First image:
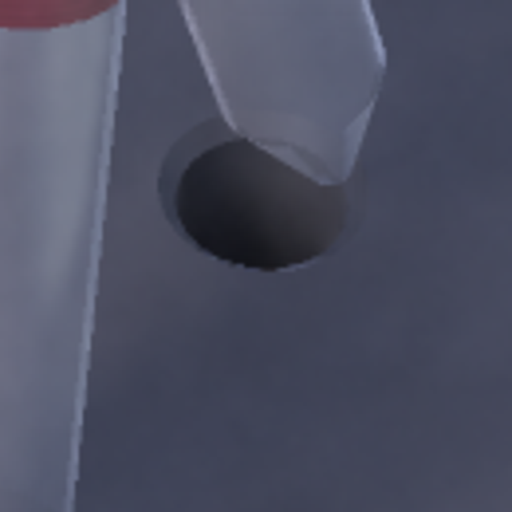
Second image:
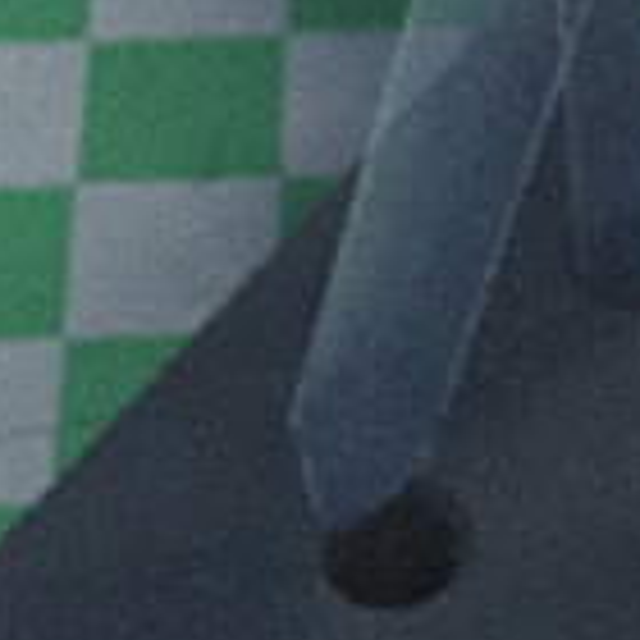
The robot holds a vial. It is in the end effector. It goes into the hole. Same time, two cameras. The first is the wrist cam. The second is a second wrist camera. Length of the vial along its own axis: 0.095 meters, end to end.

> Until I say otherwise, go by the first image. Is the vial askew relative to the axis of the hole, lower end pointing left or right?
right
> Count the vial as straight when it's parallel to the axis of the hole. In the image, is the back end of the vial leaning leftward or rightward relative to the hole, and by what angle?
Leftward, 18°
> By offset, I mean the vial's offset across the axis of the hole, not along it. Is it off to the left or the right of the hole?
right
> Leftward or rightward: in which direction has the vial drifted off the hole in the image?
Rightward
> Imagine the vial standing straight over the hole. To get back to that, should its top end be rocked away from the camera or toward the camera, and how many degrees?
Away from the camera, 8 degrees.
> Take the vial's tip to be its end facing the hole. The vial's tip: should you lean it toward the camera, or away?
toward
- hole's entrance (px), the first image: (263, 189)
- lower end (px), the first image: (332, 168)
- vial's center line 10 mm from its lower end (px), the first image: (288, 42)
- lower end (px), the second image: (333, 520)
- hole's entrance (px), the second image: (389, 543)
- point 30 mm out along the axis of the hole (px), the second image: (321, 172)
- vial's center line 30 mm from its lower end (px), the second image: (456, 136)
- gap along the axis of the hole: 1.8 mm
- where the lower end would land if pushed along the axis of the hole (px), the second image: (337, 539)
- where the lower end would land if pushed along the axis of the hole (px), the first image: (327, 194)
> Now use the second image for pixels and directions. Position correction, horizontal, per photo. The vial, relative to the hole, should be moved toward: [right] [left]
Right
